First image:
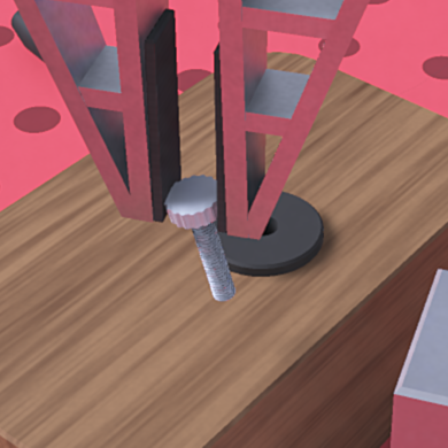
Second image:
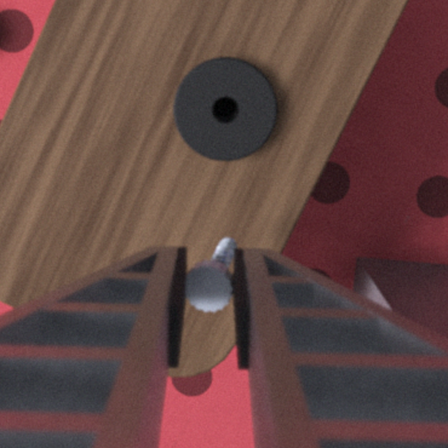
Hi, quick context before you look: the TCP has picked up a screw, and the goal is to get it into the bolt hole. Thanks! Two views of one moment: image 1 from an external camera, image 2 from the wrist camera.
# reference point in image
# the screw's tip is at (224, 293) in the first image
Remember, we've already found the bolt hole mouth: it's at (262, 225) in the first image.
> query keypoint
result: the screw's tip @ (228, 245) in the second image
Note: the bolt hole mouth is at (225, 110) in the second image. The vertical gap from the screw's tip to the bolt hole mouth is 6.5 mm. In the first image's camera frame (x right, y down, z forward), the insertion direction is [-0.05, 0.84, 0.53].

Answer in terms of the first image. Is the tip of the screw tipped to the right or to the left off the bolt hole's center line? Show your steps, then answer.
Tip at (224, 293)
10 mm back along its center line: (207, 239)
If it were straight, that would be at (223, 234)
The difference has a component of 16.5 px to the left
At about 7.98 px/mm, that's 16.5 / 7.98 = 2.1 mm
Its tail end leans asin(2.1 / 10) = 12° that way, so its tip points to the right
So: right
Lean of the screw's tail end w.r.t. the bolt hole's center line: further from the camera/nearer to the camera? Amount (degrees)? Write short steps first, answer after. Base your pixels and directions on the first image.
Tip at (224, 293)
10 mm back along its center line: (207, 239)
If it were straight, that would be at (223, 234)
The difference has a component of 2.9 px nearer to the camera
At about 5.17 px/mm, that's 2.9 / 5.17 = 0.6 mm
Its tail end leans asin(0.6 / 10) = 3° that way, so its tip points further from the camera
So: nearer, 3 deg
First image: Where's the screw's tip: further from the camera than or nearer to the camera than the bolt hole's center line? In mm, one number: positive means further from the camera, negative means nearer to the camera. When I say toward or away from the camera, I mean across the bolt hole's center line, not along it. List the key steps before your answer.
Tip at (224, 293), bolt hole at (262, 225)
Gap along the axis ≈ 6.5 mm
Pushed straight in, it lands at (225, 330)
Its miss has a component of 103.3 px nearer to the camera
Scale that way ≈ 4.86 px/mm
Offset = 103.3 / 4.86 = 21.3 mm
So: -21.3
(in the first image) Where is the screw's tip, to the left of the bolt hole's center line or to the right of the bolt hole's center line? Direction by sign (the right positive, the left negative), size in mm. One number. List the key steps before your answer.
Tip at (224, 293), bolt hole at (262, 225)
Gap along the axis ≈ 6.5 mm
Pushed straight in, it lands at (225, 330)
Its miss has a component of 38.0 px to the left
Scale that way ≈ 7.24 px/mm
Offset = 38.0 / 7.24 = 5.2 mm
So: -5.2
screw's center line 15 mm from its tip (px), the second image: (211, 281)
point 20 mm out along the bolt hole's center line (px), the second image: (227, 121)
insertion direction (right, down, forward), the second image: [0.03, -0.13, 0.99]
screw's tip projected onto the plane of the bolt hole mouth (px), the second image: (227, 236)
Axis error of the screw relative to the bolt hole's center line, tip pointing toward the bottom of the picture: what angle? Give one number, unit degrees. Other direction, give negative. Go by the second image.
-6
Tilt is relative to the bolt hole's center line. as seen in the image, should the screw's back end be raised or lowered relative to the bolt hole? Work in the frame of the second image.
it should be raised.
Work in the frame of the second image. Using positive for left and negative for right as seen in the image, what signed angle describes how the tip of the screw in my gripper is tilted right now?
-11°
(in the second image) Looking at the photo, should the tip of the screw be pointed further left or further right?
It should be pointed further left.
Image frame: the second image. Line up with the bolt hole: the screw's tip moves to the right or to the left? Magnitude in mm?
left, 0.5 mm
